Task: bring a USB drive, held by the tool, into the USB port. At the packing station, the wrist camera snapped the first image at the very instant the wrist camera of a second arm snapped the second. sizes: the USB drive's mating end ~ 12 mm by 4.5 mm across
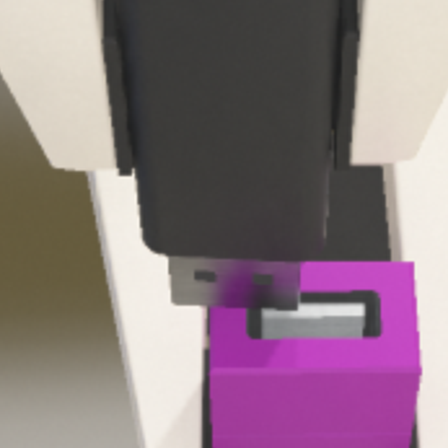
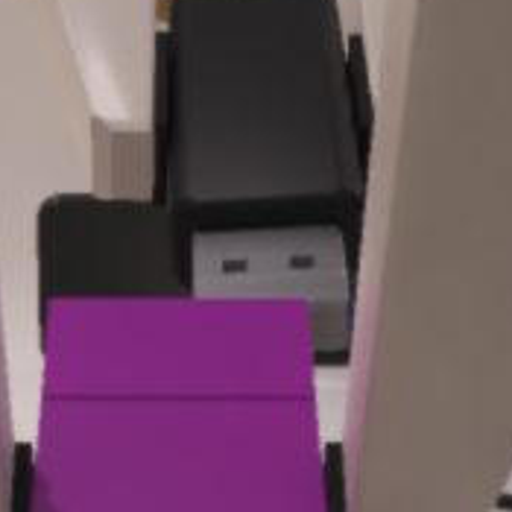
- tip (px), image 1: (236, 288)
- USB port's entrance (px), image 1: (313, 314)
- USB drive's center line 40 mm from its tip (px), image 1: (230, 13)
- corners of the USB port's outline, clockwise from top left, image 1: (246, 291), (379, 290), (382, 337), (246, 338)
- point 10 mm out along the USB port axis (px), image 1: (316, 257)
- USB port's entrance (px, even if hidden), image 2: (178, 361)
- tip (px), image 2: (272, 330)
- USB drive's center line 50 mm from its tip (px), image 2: (254, 34)
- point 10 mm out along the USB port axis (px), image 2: (178, 290)
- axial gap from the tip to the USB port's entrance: 0 mm
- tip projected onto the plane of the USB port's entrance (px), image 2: (272, 331)
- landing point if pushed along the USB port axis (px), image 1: (236, 289)
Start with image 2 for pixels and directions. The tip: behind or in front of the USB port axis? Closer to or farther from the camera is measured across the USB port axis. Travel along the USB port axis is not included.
in front
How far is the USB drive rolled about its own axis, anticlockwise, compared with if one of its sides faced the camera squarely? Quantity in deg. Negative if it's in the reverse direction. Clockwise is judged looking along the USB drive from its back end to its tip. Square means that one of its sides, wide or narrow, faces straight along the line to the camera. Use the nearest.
1
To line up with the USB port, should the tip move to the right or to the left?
left
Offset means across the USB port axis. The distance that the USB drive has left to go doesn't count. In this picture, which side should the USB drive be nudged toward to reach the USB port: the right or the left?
It should be nudged toward the left.
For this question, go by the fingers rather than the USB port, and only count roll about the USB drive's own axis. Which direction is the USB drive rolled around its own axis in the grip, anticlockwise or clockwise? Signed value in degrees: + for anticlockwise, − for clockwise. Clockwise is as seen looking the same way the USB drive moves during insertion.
-5
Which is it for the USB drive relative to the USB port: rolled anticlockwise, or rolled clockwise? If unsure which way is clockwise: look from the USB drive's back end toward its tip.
clockwise
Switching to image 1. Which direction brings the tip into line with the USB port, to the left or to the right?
right
